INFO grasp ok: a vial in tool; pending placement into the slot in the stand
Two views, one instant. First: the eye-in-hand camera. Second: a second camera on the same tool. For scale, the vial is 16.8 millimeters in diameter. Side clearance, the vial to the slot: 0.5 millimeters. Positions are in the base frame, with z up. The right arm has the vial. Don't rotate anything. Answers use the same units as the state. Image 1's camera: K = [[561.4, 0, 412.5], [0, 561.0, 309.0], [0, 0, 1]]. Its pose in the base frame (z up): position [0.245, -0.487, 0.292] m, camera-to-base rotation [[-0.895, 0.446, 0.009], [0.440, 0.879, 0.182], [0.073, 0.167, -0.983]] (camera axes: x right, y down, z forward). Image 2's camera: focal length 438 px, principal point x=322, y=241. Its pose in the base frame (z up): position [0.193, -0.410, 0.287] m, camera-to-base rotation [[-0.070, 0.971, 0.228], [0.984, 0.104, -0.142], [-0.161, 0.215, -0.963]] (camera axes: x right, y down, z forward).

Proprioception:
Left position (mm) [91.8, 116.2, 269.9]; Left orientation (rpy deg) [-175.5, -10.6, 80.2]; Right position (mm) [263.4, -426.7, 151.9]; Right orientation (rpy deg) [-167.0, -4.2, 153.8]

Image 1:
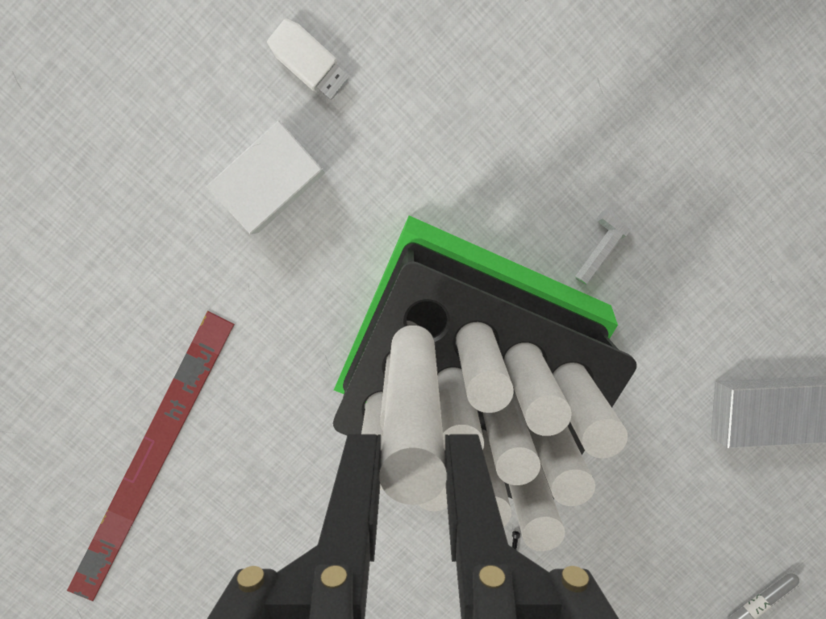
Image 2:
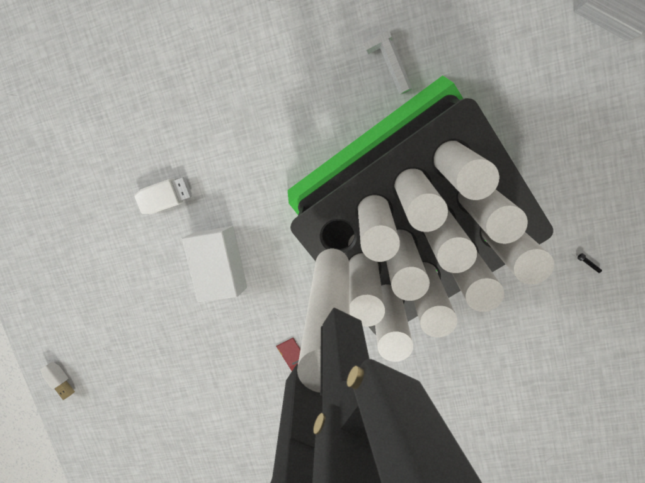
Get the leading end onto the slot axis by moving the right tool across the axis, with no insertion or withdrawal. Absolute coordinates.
[257.7, -424.7, 152.5]
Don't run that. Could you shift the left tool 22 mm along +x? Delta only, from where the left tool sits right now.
[22.0, 0.0, 0.0]
